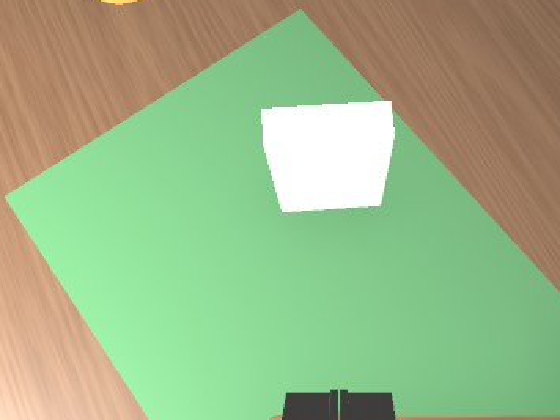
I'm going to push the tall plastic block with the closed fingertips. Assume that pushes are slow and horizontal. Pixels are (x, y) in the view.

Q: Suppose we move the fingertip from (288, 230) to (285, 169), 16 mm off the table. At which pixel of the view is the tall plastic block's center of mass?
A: (329, 163)

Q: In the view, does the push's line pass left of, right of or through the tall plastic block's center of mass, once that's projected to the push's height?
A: Left of it

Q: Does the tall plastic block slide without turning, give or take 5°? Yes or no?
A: No
